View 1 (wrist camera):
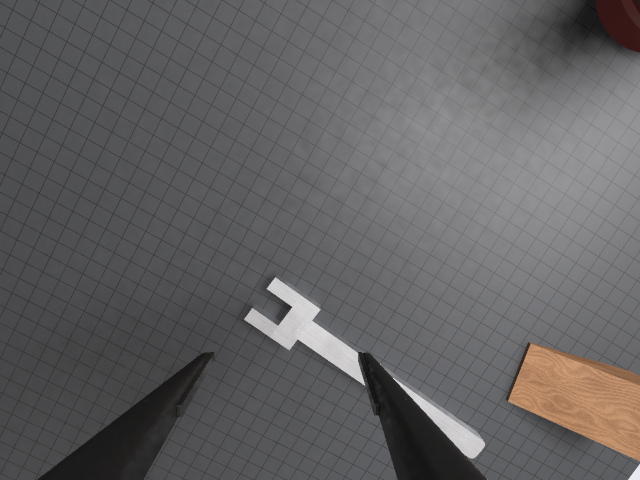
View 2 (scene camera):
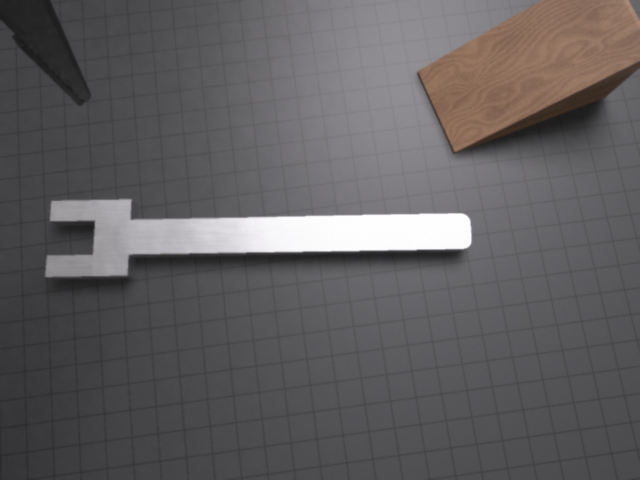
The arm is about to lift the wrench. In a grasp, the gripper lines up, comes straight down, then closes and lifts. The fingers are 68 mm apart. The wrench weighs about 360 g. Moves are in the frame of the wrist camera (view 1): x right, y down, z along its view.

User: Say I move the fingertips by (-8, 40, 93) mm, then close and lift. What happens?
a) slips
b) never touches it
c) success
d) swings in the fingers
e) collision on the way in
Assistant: e
